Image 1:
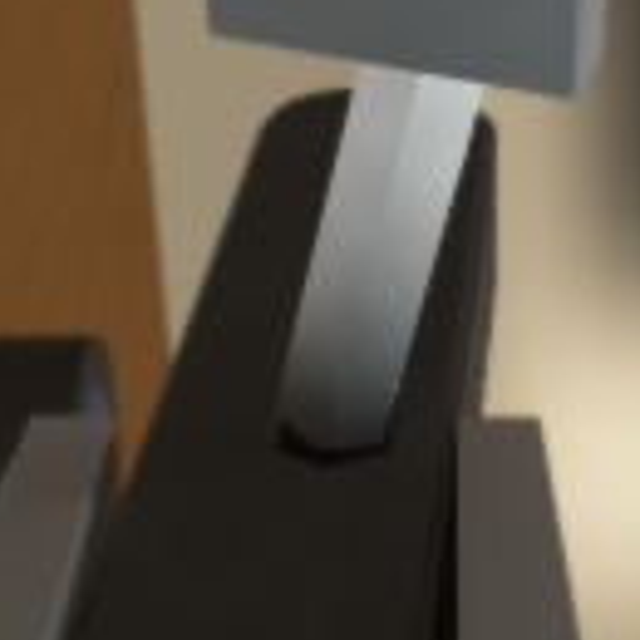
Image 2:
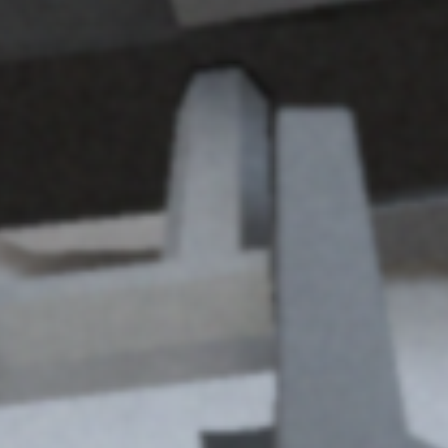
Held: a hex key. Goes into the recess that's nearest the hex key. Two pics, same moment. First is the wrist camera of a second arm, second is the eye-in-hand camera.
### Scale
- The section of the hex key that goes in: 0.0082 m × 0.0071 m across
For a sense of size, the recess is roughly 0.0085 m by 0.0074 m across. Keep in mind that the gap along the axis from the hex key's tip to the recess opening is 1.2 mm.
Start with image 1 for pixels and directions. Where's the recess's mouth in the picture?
(333, 428)
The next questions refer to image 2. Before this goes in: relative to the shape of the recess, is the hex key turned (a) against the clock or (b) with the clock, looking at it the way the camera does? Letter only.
b
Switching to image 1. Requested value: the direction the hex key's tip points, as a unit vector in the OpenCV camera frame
[-0.24, 0.80, 0.54]
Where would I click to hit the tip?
(333, 411)
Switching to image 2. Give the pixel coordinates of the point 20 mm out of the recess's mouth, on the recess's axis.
(185, 222)
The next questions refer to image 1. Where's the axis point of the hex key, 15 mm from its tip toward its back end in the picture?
(380, 235)
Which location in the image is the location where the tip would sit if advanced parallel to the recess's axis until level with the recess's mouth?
(333, 428)
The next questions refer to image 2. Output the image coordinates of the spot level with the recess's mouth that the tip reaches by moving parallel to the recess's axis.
(225, 99)
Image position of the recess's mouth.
(225, 99)
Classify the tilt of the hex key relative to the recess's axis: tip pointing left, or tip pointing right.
Left
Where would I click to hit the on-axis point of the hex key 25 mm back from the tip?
(219, 190)
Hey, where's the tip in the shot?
(222, 106)
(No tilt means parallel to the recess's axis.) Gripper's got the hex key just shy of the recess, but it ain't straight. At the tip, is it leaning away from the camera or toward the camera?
Away
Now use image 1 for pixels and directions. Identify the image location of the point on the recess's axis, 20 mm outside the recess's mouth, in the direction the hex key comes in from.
(327, 145)
